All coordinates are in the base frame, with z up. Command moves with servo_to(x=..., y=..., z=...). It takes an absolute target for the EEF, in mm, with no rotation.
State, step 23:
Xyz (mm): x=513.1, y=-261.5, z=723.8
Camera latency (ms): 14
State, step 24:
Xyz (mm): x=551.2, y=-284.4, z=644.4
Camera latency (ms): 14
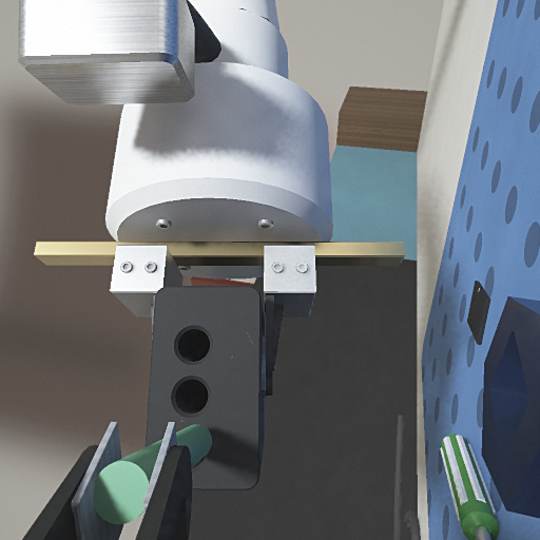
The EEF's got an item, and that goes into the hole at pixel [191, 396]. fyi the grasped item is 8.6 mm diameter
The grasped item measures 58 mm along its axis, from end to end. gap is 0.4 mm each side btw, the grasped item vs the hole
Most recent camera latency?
14 ms

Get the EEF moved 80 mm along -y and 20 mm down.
servo_to(x=551.2, y=-364.4, z=624.4)

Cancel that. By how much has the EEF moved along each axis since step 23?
x=38.1, y=-22.9, z=-79.4
